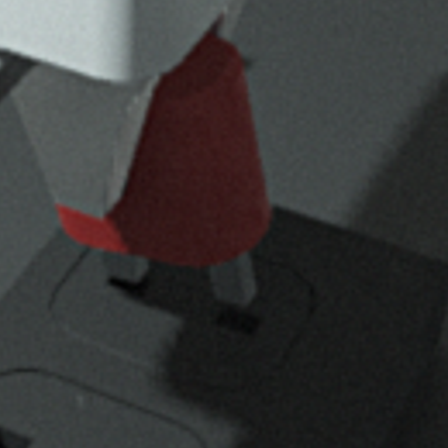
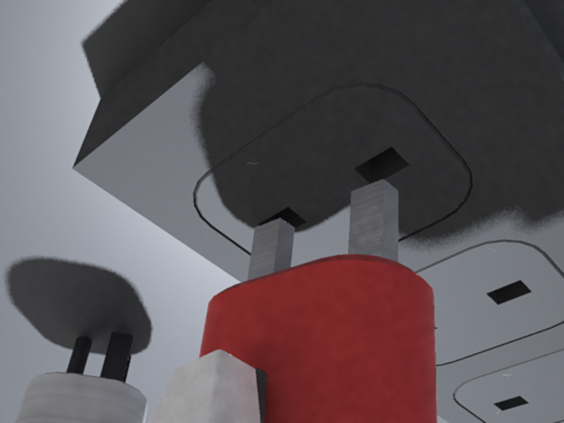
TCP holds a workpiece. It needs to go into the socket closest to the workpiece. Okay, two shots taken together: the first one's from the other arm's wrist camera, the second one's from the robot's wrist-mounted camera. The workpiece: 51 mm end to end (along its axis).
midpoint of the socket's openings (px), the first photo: [183, 301]
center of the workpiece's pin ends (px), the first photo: [181, 284]
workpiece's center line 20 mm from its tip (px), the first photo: [161, 203]
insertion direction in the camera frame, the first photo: [-0.02, 0.69, 0.72]
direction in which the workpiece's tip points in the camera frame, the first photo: [0.21, 0.67, 0.72]
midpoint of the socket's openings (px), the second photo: [329, 196]
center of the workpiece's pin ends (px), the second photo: [321, 208]
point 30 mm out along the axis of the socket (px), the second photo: [331, 347]
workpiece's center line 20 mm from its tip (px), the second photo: [312, 318]
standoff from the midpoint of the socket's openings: 2.9 mm
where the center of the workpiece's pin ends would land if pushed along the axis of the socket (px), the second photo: [321, 196]
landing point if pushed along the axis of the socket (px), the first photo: [180, 296]

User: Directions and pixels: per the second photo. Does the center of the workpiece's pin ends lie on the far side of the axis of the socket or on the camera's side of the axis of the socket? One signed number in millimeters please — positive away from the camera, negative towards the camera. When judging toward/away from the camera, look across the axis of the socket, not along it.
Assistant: -0.1

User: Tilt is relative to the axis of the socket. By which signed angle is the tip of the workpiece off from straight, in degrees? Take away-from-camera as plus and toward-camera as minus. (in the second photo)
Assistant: -12.1°

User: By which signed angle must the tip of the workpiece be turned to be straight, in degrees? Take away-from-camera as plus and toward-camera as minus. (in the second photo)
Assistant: +12.1°

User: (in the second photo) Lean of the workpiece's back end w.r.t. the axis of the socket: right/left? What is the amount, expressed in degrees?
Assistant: 4.3 degrees left

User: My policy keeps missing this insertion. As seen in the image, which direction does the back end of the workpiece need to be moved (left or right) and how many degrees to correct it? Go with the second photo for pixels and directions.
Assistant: Right, 4.3 degrees

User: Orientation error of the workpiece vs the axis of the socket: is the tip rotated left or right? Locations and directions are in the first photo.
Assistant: right

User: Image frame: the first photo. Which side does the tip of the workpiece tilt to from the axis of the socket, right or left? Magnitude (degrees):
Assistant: 12.7 degrees right

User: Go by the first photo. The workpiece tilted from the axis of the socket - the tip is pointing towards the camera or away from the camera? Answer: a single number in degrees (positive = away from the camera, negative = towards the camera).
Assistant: 2.1
